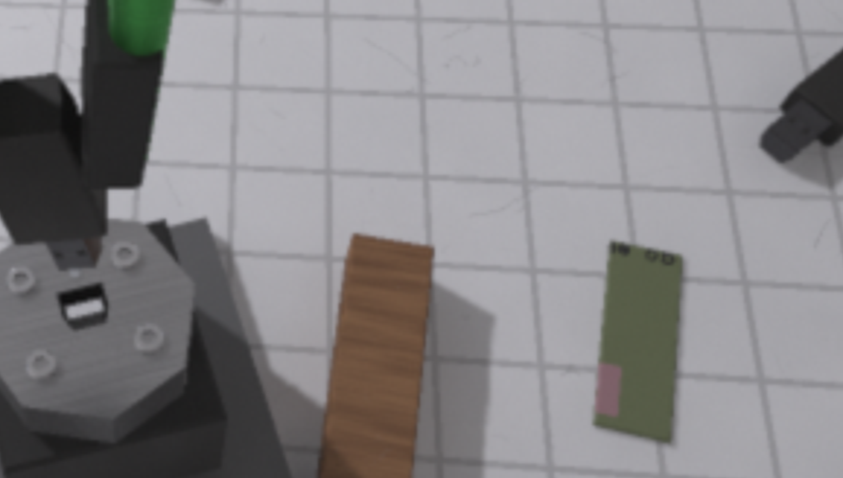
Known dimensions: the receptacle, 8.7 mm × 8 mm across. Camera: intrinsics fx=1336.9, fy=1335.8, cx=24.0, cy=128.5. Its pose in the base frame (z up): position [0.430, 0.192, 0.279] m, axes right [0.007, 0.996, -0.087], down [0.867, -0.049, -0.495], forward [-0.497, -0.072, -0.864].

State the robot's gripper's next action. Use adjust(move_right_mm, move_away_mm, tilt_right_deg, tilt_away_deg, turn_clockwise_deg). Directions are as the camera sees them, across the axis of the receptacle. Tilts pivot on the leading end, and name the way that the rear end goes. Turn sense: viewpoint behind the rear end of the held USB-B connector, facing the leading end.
adjust(-0.1, 5.9, 8, -2, -13)

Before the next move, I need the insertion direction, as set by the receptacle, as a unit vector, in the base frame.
[0.00, 0.00, -1.00]

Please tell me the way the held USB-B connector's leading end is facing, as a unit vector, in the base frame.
[0.03, 0.15, -0.99]

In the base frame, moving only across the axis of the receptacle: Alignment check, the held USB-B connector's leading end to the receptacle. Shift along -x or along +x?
-x

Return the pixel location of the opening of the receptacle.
[84, 307]

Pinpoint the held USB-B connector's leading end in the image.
[77, 248]

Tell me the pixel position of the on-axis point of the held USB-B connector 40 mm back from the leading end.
[14, 113]

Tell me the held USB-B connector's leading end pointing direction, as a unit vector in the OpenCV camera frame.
[0.23, 0.51, 0.83]

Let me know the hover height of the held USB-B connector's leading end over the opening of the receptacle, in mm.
38.1 mm

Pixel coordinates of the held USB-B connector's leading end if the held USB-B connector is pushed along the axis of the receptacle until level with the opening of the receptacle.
[88, 337]
